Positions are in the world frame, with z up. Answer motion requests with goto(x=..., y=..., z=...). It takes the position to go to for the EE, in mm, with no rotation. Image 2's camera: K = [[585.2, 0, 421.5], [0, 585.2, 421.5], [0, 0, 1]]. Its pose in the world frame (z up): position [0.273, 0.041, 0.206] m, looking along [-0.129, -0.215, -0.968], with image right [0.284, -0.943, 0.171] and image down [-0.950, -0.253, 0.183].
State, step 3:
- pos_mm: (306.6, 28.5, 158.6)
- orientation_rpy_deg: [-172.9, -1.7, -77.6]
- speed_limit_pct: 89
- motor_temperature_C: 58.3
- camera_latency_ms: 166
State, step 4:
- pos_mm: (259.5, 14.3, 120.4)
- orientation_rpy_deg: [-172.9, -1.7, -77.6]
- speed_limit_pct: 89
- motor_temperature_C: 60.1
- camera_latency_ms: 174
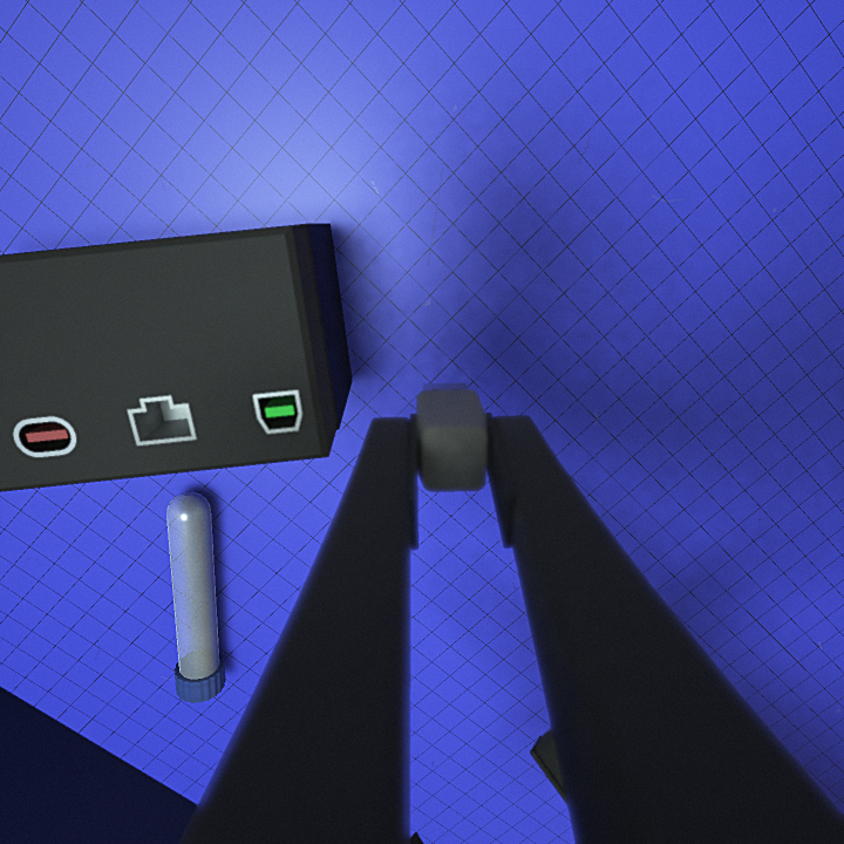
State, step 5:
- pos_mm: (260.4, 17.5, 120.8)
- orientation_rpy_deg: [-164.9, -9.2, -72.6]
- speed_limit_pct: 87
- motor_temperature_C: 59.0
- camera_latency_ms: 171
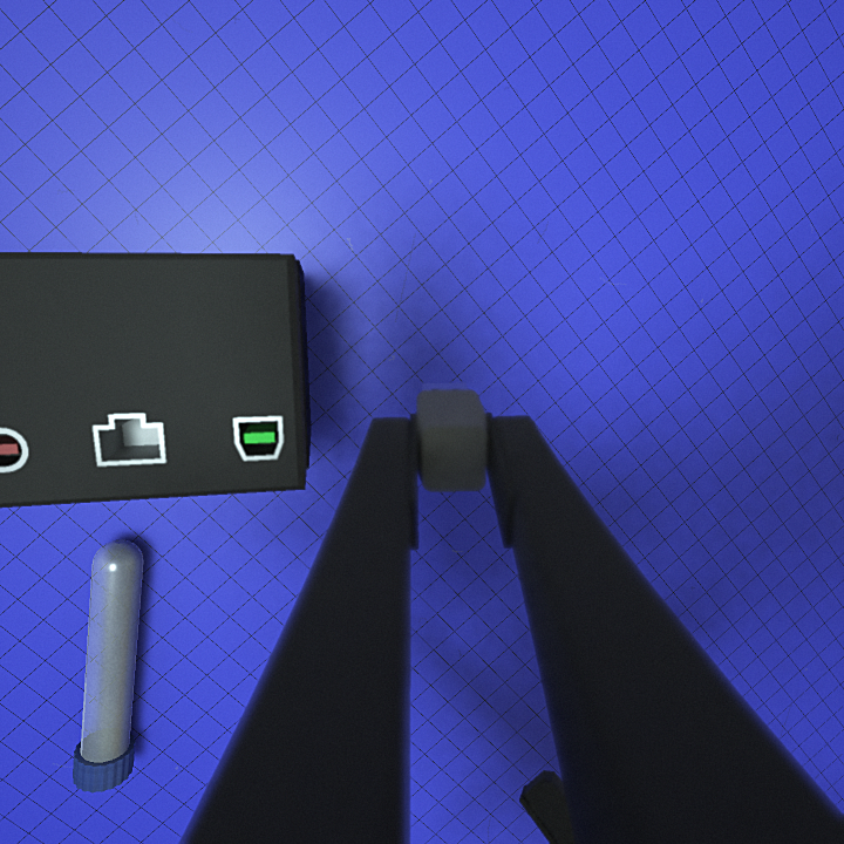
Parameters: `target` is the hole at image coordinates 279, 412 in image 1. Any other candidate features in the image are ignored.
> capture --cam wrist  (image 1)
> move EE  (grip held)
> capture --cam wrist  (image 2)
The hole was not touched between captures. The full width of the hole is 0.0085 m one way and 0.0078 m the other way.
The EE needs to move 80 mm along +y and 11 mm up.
goto(x=260.4, y=97.5, z=131.8)
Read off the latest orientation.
[-164.9, -9.2, -72.6]
